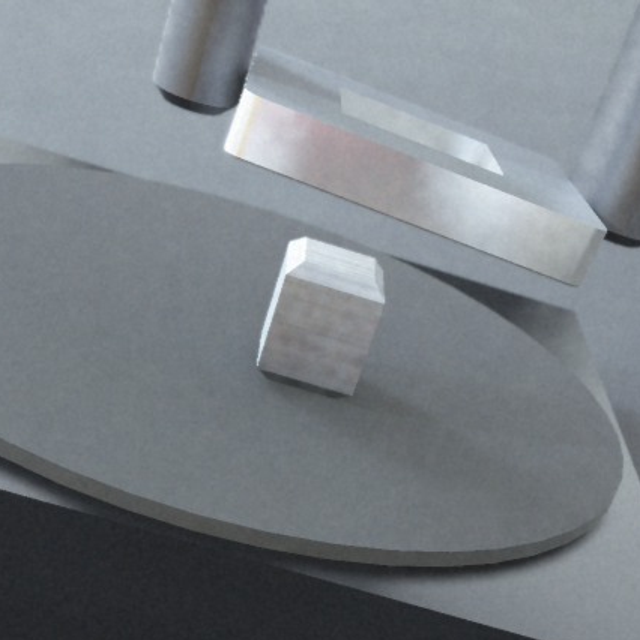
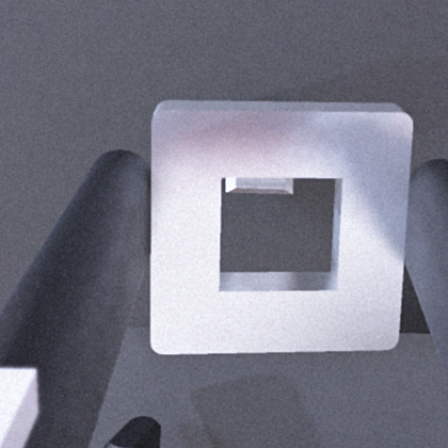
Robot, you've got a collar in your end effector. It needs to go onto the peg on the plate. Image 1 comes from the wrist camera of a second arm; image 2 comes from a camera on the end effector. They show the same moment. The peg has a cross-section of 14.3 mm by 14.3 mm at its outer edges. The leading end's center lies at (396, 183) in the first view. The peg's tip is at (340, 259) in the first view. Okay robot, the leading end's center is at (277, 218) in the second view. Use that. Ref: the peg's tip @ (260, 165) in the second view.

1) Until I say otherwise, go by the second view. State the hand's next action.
Tilt the collar's tail end 4° left and 4° to the far side, pivoting on its leading end. Shift the collar 0.0034 m left and 0.0053 m to the near side. Then slide it straight on.
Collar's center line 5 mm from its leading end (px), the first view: (411, 148)
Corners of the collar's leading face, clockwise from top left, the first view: (241, 94), (532, 207), (582, 291), (222, 153)
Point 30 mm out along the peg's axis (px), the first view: (410, 46)
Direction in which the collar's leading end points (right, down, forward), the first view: [-0.35, 0.83, 0.43]
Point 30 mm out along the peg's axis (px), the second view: (258, 234)
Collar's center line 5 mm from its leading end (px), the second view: (279, 229)
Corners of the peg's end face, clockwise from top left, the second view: (236, 141), (285, 143), (283, 189), (235, 187)
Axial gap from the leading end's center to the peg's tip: 0.0138 m
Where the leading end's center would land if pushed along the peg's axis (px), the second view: (276, 189)
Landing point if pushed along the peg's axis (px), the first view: (364, 278)
